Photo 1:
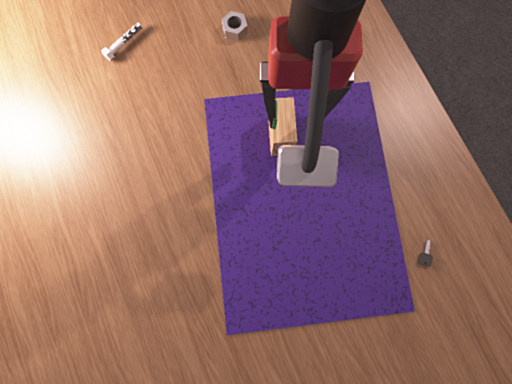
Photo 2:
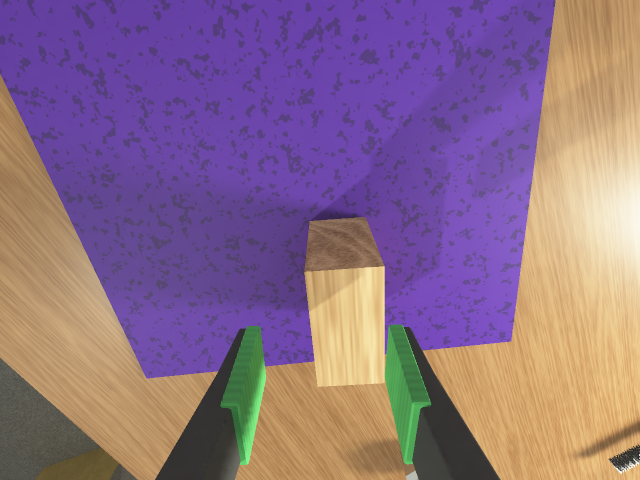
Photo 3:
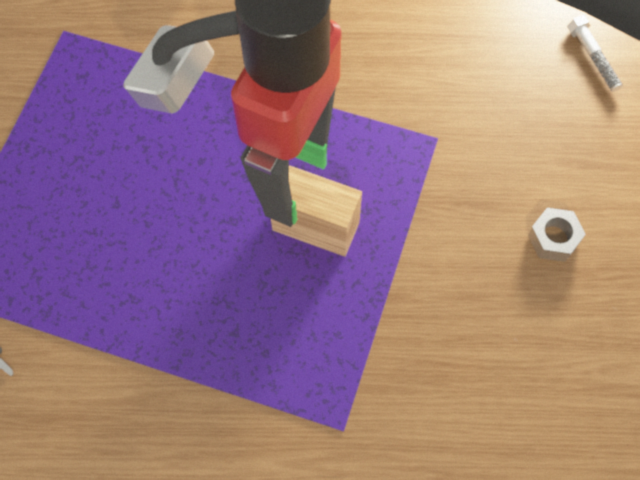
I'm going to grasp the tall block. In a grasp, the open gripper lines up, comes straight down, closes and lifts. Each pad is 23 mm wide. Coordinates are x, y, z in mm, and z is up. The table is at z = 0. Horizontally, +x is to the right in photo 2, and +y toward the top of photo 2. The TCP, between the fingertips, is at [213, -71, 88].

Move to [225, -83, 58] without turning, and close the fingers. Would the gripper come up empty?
No

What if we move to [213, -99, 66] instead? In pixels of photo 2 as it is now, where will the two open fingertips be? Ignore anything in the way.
[275, 364] and [372, 363]

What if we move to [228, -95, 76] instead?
[303, 375] and [408, 374]
